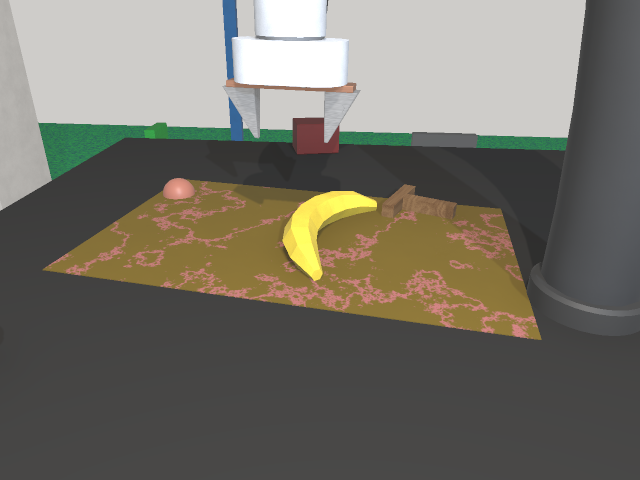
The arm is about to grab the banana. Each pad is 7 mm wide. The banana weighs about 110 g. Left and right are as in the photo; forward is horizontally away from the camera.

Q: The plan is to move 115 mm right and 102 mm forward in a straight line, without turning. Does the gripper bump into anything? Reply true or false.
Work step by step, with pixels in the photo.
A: Path of the gripper's tip: [291, 139] to [394, 119]
Height above the table: 101 mm to 101 mm
Nothing is in the way.
Answer: false
